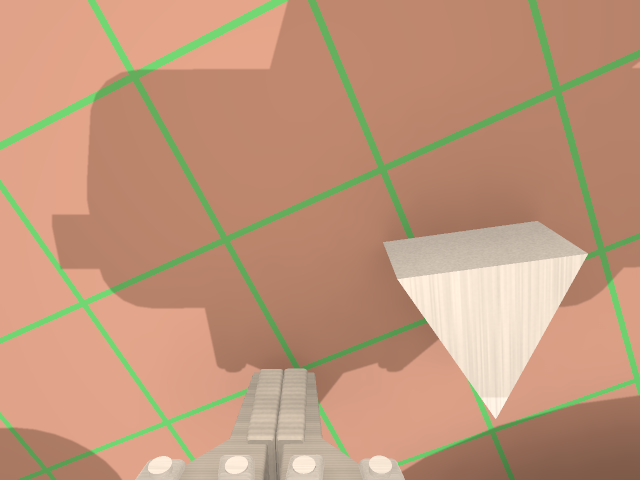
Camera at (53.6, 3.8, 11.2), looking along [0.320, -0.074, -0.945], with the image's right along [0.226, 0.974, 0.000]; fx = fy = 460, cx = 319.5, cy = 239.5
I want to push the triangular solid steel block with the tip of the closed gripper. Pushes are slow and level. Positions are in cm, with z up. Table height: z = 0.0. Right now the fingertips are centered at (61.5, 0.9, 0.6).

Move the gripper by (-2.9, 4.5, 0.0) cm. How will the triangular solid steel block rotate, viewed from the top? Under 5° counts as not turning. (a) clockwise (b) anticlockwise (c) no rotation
a

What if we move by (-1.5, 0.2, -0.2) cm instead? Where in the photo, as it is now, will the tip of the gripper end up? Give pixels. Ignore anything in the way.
(278, 351)

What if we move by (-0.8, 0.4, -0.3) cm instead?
(291, 367)

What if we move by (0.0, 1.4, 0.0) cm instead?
(333, 390)
